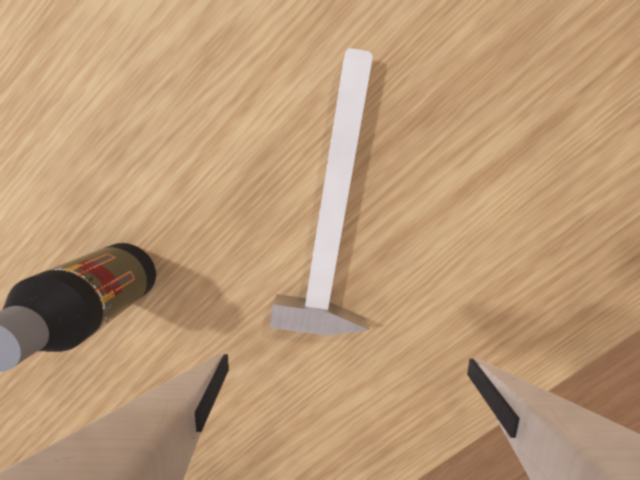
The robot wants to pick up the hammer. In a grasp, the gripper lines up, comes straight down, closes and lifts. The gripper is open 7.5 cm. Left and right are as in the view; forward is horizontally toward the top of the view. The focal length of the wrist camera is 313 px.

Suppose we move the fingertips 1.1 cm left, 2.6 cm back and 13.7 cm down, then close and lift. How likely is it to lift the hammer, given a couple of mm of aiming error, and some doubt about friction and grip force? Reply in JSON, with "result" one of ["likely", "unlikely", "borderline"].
{"result": "unlikely"}

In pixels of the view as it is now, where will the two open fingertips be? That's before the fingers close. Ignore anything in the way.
[268, 279] and [367, 281]

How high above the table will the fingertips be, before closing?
2.3 cm
